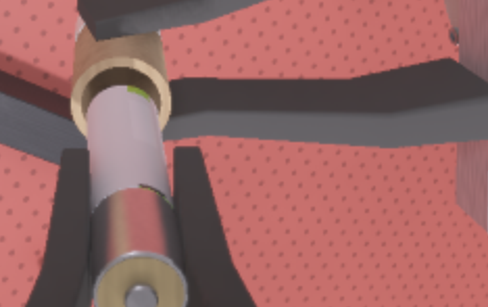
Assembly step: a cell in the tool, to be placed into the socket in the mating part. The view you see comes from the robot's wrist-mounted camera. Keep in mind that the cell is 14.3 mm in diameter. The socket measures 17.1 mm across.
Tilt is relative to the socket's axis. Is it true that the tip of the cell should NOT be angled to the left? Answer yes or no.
yes
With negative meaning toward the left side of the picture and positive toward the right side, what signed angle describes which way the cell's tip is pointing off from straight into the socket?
-1.8°
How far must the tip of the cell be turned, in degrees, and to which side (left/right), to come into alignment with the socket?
1.8 degrees, right
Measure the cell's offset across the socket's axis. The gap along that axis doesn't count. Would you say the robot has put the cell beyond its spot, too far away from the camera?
No
